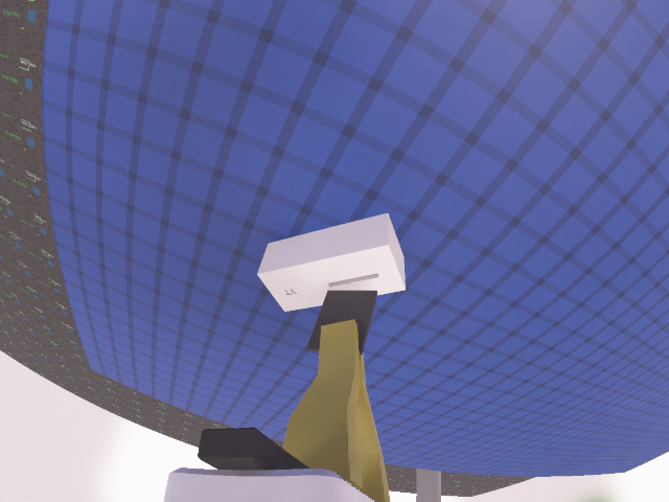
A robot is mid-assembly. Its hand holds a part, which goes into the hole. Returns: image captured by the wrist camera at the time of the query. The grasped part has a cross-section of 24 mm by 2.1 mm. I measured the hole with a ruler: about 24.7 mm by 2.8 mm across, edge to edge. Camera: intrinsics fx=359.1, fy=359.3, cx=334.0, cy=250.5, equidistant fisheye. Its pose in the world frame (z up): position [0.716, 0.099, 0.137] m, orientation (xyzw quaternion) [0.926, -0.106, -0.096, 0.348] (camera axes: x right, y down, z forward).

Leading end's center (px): (352, 291)
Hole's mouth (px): (352, 280)
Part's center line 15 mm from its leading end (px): (344, 318)
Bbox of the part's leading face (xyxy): [327, 289, 377, 293]
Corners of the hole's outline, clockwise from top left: (327, 283), (377, 273), (379, 277), (329, 287)
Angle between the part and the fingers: 16 degrees
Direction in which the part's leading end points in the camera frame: [0.26, -0.69, 0.67]
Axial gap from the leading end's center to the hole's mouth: 5.6 mm
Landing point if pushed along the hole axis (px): (353, 282)
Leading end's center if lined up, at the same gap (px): (352, 289)
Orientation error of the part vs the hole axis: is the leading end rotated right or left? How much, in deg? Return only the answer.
Right, 9 degrees
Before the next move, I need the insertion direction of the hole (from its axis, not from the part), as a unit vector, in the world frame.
[0.00, 0.00, -1.00]
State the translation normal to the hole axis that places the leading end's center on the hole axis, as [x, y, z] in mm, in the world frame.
[0.2, 1.2, 0.0]
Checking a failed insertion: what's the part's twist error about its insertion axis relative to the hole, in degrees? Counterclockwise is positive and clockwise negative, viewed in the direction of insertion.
-4°
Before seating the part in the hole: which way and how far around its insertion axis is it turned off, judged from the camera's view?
clockwise 4°
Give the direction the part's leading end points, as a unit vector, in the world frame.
[0.17, 0.02, -0.98]
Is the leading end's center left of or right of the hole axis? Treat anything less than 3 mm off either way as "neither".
neither
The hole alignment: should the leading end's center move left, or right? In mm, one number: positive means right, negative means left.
-0.2
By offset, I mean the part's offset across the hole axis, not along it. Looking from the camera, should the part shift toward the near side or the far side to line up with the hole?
Near side
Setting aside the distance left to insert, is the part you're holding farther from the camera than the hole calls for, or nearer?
Farther
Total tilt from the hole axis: 10 degrees
